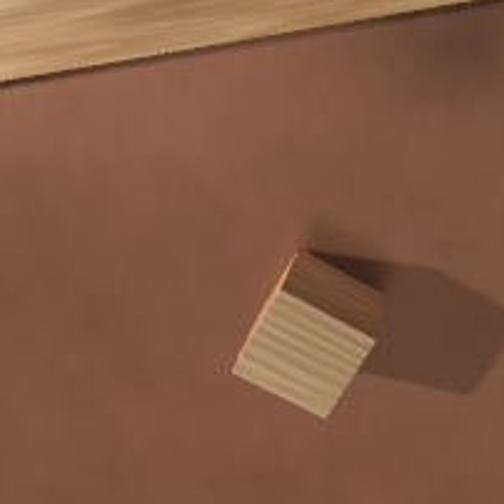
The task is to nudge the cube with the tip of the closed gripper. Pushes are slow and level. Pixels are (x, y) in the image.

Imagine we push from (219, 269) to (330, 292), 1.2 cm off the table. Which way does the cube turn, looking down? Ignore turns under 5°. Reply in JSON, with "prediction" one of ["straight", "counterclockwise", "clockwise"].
{"prediction": "clockwise"}
